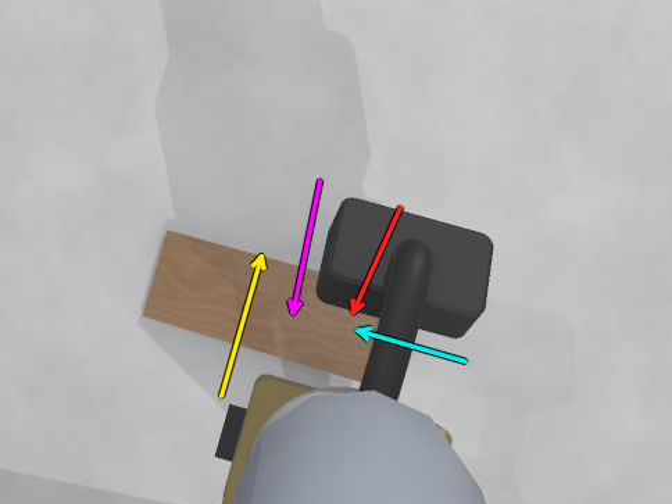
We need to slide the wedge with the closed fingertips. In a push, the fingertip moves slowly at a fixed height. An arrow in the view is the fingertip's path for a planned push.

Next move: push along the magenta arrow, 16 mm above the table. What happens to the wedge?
It slides along with almost no turn.
